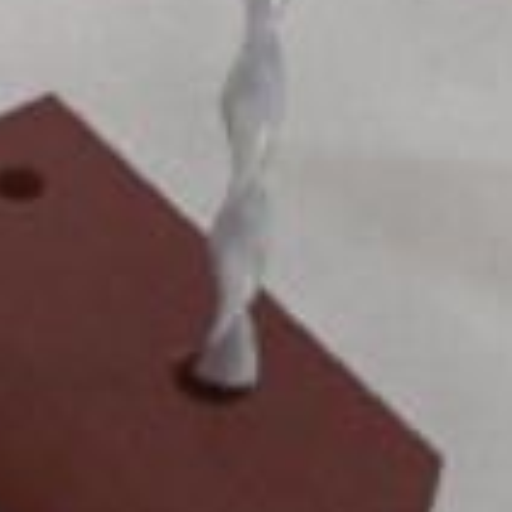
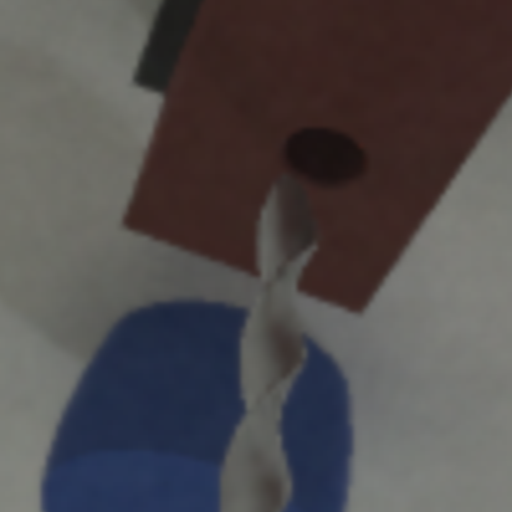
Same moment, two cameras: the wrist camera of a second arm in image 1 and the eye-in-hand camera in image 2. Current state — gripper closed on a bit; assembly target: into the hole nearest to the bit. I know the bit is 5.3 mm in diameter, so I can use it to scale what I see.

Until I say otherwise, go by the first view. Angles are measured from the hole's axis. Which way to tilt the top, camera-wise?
Toward the camera.
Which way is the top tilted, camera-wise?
Away from the camera.
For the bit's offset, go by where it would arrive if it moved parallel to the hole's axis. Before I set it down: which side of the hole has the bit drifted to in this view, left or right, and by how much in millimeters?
Right, 1 millimeter
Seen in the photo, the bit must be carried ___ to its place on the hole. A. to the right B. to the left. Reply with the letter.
B
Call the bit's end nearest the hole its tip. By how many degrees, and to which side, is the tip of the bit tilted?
3° to the right
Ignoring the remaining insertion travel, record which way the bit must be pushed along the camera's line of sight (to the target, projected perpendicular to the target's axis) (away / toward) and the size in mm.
Away, 3 mm
